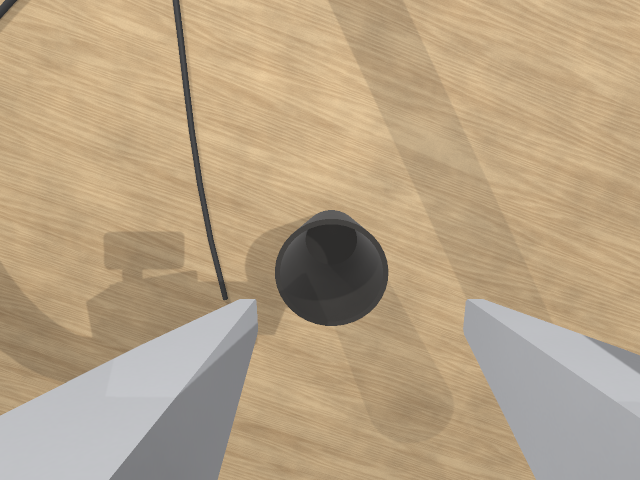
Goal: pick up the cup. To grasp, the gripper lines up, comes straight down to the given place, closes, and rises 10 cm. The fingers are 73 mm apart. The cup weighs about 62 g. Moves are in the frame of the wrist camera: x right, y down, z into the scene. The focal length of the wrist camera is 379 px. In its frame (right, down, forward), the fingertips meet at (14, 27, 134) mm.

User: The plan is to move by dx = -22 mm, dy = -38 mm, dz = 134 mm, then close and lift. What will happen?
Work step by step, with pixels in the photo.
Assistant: Open fingertips: (257, 223) and (360, 223)
Their height above the table: 64 mm
Way in: a finger hits the cup at (369, 239).
Answer: A finger hits the cup on the way in.
